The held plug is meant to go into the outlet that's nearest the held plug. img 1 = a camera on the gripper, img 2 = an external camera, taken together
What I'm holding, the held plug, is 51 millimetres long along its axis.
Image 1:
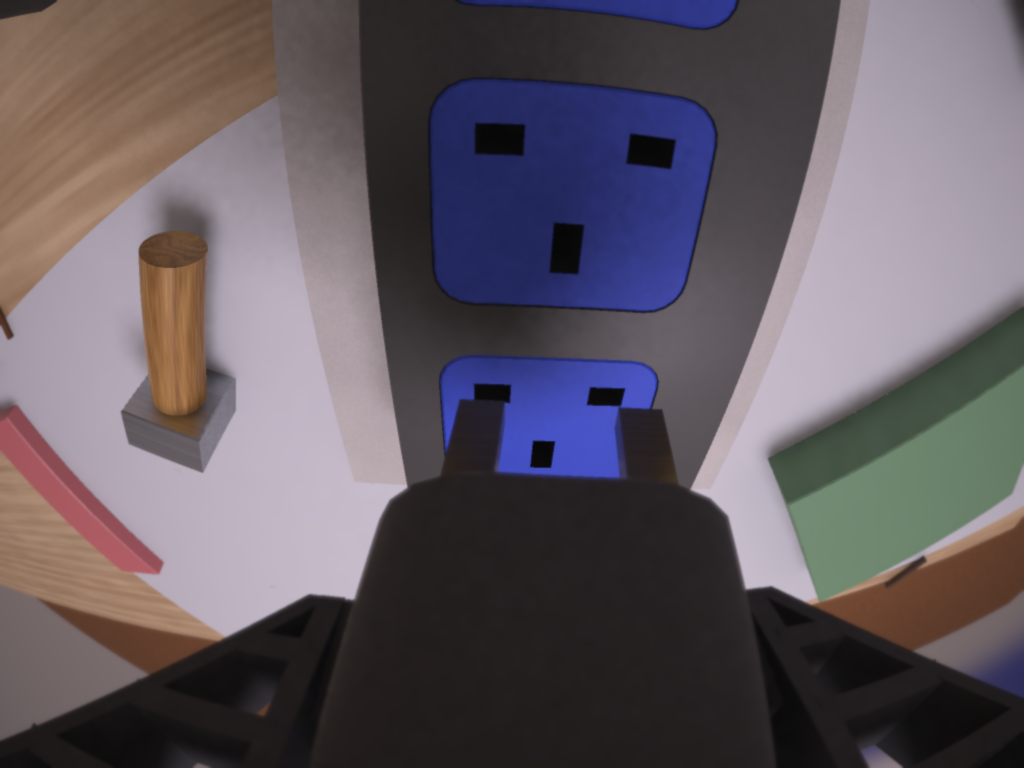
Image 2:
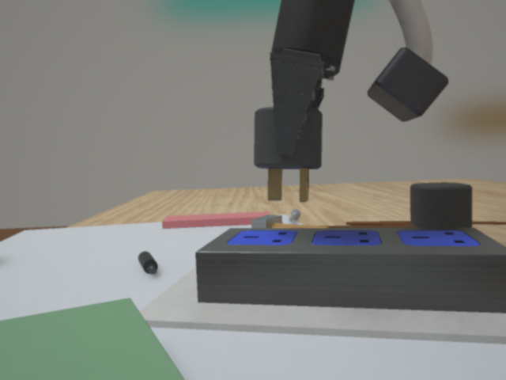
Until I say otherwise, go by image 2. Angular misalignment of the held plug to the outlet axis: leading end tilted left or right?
left
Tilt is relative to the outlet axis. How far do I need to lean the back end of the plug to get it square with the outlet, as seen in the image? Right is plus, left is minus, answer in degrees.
-3°
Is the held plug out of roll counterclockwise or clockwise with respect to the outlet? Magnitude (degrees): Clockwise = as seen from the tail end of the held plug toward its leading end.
2° counterclockwise
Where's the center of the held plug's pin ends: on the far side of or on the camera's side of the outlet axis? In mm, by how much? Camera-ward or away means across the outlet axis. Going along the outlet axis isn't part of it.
1.8 mm to the camera's side
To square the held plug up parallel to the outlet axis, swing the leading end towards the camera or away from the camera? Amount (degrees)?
4° away
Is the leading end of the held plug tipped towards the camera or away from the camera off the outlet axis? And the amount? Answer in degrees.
4° towards
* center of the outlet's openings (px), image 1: (545, 430)
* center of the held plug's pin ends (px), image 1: (556, 459)
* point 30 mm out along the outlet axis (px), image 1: (553, 558)
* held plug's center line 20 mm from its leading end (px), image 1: (553, 572)
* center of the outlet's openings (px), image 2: (263, 237)
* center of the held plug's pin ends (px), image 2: (287, 200)
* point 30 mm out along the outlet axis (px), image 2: (261, 186)
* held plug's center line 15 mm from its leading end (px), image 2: (288, 174)
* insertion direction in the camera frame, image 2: [0.04, 1.00, 0.08]
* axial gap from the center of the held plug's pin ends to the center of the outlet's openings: 21.0 mm
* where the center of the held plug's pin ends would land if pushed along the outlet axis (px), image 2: (288, 236)
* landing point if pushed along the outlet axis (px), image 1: (549, 374)
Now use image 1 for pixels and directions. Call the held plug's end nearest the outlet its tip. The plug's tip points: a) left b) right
b
